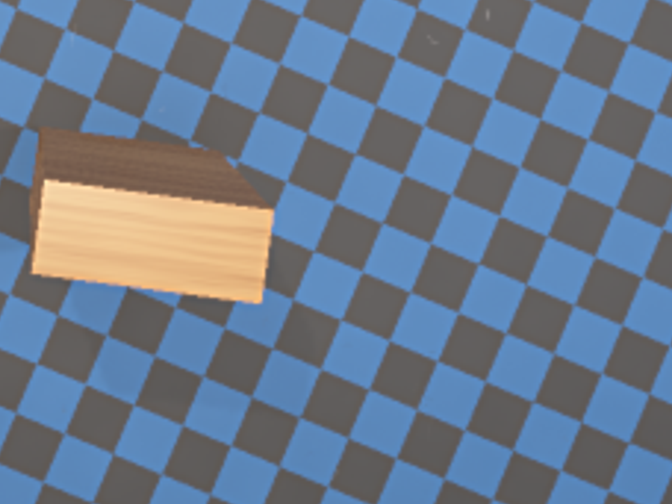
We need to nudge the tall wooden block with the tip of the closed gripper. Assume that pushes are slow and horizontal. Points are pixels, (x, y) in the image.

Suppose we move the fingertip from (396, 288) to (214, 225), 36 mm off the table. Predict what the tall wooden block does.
It slides along with almost no turn.
